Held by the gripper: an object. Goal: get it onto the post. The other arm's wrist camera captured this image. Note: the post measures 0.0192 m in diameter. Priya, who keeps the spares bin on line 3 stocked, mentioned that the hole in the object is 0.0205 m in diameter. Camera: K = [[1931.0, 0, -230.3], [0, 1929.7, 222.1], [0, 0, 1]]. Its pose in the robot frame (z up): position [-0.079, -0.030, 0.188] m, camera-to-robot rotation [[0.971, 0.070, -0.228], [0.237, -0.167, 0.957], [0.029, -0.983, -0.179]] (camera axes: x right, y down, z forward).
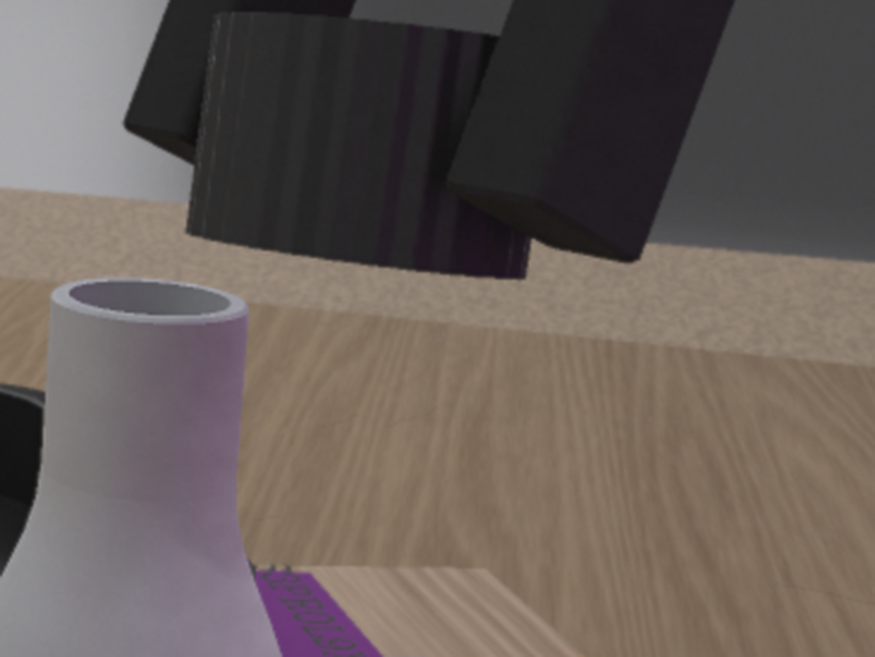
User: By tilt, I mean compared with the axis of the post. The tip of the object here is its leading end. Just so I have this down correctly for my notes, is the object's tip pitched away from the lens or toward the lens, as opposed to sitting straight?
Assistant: Toward
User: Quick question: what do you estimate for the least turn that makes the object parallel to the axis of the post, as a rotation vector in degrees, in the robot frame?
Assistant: [7, -4, 0]
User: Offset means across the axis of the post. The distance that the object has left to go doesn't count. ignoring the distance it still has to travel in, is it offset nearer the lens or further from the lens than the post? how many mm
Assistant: nearer the lens, 32.2 mm
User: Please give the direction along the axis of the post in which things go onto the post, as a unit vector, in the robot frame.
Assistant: [0.00, 0.00, -1.00]
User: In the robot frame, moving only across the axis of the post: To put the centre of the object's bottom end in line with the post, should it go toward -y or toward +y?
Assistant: +y
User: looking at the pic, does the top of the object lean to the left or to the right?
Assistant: right
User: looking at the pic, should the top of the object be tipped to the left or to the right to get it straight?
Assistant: left
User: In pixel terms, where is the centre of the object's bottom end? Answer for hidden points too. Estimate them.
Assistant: [351, 254]
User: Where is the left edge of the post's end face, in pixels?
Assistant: [51, 289]
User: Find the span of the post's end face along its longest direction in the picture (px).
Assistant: 198
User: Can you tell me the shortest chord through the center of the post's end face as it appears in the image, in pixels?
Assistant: 40
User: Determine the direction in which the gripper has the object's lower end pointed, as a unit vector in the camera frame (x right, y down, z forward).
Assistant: [-0.12, 0.99, 0.07]
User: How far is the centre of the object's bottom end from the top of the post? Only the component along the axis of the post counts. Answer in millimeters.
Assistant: 11.6 mm
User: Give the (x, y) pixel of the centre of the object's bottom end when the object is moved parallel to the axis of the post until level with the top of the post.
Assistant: [339, 395]
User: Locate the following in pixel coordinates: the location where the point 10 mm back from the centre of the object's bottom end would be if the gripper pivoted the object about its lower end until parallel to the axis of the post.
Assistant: [362, 129]
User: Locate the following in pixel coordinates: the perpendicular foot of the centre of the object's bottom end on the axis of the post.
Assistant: [156, 181]
